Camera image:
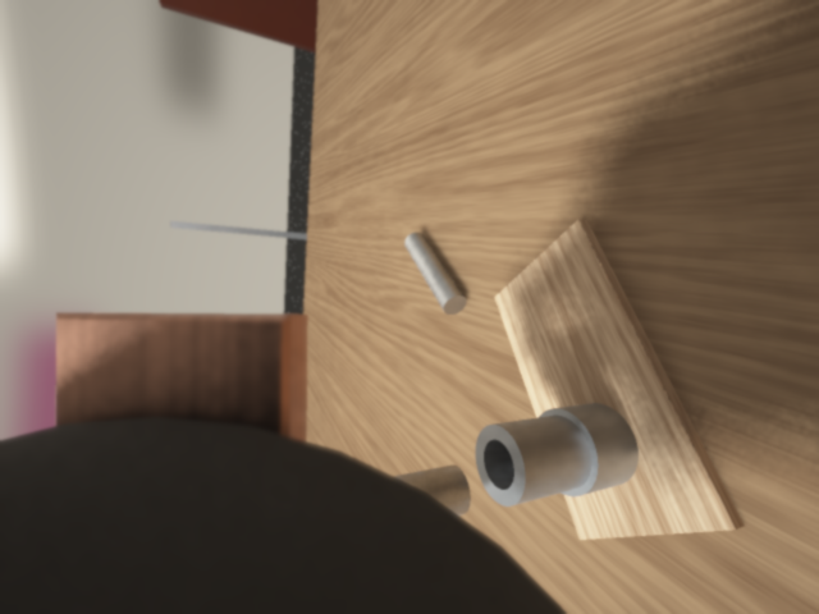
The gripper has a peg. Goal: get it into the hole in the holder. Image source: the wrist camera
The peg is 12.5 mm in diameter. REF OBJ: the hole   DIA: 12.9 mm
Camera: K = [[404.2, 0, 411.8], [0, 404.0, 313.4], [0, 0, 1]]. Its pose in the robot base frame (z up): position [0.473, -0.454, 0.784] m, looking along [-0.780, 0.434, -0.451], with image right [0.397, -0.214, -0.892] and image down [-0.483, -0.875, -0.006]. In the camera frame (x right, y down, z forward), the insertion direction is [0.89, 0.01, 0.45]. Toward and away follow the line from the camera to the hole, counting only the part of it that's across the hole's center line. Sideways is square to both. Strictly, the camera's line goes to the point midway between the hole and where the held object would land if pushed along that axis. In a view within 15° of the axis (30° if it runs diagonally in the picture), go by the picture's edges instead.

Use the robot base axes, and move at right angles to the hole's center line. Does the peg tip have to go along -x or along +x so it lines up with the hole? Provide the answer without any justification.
+x

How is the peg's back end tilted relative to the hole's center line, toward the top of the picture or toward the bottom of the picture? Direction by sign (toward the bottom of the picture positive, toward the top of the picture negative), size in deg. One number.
0

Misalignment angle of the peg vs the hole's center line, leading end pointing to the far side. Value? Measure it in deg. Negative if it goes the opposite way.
0

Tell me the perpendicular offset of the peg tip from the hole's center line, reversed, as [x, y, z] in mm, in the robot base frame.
[7.6, 3.5, 0.0]

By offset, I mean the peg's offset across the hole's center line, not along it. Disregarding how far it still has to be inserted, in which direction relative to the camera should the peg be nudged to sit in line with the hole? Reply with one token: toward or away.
toward

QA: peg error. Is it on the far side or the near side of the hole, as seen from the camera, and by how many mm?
Far side, 7.4 mm

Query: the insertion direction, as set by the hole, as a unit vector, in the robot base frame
[0.00, 0.00, -1.00]

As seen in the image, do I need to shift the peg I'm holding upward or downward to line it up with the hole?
upward

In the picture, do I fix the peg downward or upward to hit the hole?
Fix it upward in the picture.

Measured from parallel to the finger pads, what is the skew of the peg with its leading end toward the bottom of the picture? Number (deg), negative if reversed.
0

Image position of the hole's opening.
[498, 464]

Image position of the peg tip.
[457, 489]

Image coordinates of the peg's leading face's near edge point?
[469, 486]

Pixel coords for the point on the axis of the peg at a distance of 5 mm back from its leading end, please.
[441, 492]

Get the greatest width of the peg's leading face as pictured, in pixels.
51

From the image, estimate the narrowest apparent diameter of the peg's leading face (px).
23

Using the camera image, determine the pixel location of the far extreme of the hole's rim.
[485, 467]

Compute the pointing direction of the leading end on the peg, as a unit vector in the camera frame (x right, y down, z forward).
[0.89, 0.01, 0.45]

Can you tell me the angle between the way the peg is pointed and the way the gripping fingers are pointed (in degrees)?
63

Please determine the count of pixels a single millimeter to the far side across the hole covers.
2.2

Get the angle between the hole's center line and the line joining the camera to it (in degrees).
54

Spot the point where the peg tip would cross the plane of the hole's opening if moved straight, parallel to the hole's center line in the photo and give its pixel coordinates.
[486, 482]

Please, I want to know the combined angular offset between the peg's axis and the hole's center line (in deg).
0
